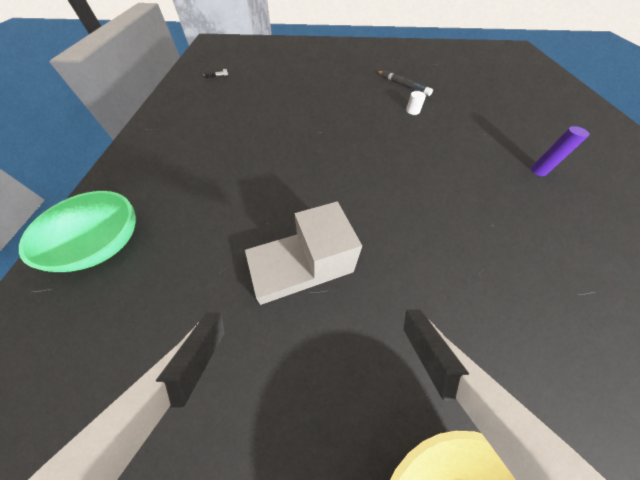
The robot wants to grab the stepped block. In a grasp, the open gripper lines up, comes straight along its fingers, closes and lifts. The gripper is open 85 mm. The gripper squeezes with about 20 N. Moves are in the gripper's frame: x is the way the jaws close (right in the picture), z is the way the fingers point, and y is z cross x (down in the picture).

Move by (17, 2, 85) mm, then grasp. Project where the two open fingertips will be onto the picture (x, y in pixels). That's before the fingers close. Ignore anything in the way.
(283, 258) and (386, 257)

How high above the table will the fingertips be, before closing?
42 mm

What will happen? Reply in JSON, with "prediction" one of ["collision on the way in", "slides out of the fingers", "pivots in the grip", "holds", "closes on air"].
{"prediction": "slides out of the fingers"}
